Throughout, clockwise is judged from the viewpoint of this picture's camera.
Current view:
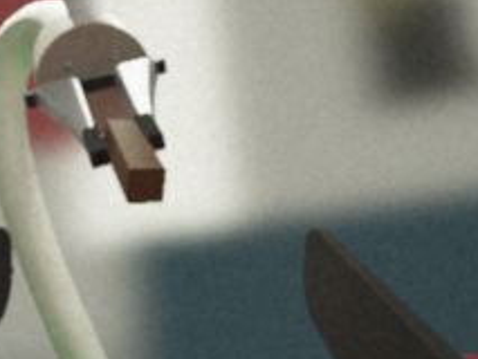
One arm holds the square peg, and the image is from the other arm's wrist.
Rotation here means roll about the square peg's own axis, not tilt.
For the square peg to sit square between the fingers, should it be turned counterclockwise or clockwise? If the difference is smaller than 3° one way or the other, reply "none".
counterclockwise

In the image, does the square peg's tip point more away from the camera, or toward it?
toward
